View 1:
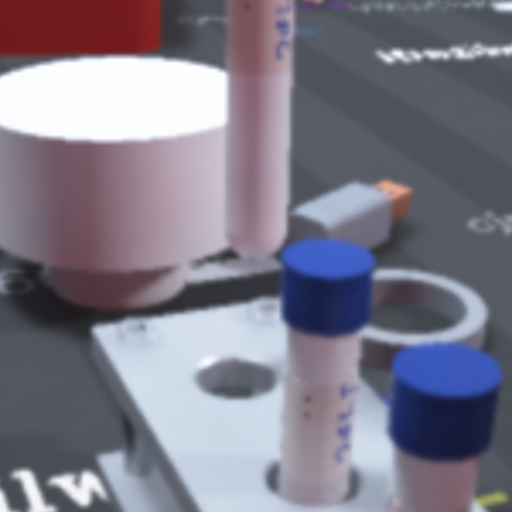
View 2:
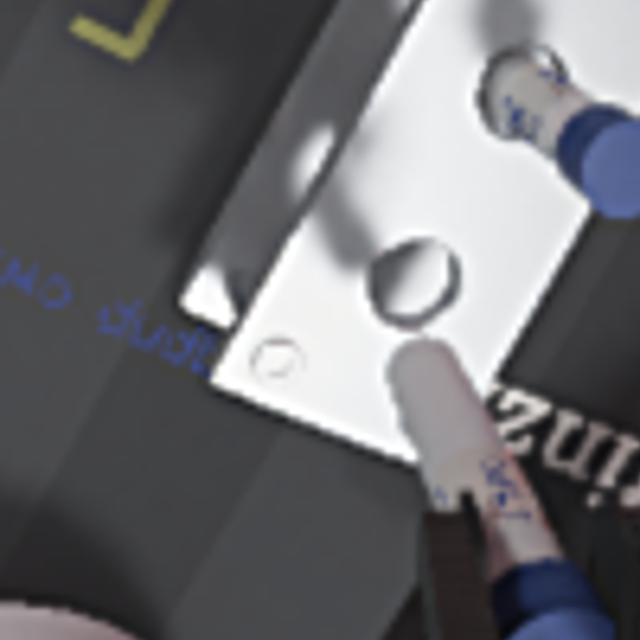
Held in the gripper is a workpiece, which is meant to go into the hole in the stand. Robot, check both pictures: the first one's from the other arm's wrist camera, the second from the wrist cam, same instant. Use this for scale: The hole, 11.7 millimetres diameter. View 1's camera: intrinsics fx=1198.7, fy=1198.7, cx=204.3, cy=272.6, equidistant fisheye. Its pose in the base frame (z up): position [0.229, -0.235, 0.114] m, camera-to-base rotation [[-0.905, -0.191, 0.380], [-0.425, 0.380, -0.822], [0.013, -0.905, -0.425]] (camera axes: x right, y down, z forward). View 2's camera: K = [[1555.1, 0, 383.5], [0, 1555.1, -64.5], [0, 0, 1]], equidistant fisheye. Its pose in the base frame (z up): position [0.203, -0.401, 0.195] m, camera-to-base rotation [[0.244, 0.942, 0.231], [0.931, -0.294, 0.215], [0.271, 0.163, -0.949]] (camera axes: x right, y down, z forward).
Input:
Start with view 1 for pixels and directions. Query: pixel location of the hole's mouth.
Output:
(236, 376)
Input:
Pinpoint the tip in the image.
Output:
(254, 256)
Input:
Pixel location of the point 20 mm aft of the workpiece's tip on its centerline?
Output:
(257, 115)
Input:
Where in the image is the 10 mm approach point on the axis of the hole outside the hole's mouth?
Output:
(238, 313)
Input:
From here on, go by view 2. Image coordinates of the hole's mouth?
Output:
(415, 285)
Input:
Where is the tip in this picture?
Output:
(415, 355)
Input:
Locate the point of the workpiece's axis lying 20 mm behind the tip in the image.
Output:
(459, 449)
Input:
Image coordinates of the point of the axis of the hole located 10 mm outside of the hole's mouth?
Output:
(440, 317)
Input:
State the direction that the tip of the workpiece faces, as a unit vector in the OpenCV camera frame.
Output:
[-0.20, -0.23, 0.95]
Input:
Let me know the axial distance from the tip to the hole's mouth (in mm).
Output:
16.6
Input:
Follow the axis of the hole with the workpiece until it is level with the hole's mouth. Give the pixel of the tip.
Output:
(375, 298)
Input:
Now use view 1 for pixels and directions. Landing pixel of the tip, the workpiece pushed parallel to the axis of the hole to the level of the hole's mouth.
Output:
(251, 360)
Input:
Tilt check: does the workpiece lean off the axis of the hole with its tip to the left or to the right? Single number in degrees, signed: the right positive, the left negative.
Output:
0.4
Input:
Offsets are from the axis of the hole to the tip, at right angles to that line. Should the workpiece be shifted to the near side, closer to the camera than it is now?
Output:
Yes
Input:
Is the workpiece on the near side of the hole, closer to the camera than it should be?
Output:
No
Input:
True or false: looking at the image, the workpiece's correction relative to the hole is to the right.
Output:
False
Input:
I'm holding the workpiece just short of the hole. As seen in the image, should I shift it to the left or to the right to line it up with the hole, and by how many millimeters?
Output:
To the left, 2.1 mm
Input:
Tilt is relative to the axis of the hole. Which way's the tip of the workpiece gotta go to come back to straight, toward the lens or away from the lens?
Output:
Away
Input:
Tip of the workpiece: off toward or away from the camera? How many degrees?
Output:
Toward, 5.6°
